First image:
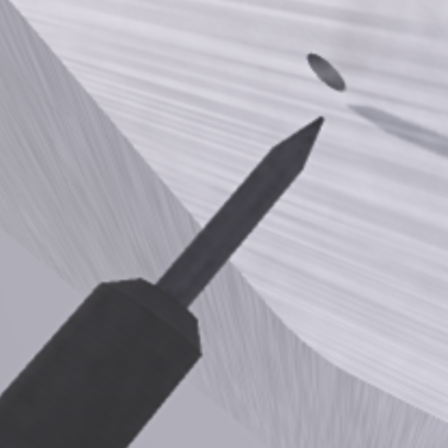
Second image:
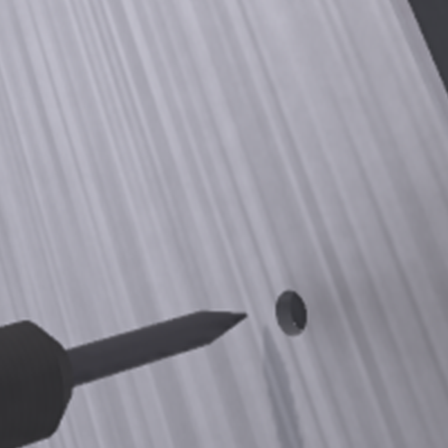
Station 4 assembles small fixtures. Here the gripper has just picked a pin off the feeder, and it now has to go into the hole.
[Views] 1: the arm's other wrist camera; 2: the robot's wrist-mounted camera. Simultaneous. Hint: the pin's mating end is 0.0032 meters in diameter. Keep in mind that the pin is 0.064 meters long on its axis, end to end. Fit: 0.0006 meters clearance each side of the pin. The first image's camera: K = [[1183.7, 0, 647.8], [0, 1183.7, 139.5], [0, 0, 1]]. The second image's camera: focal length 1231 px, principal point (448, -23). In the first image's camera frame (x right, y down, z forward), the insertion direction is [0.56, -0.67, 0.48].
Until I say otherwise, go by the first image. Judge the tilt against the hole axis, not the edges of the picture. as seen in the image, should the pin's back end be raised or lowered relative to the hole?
it should be raised.

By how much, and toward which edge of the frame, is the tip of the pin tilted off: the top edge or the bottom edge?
6° toward the top edge

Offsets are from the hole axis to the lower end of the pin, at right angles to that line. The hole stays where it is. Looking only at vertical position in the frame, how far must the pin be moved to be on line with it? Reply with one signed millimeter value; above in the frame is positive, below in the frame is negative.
+2.5 mm

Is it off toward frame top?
No

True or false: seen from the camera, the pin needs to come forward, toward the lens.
True
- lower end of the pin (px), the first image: (322, 117)
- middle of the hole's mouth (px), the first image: (326, 72)
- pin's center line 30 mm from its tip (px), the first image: (73, 412)
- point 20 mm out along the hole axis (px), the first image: (144, 242)
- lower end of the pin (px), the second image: (246, 315)
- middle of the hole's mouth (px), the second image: (291, 313)
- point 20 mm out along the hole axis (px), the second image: (109, 357)
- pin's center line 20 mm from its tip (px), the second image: (50, 374)
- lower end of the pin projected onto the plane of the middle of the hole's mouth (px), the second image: (261, 311)
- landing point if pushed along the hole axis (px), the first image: (337, 103)
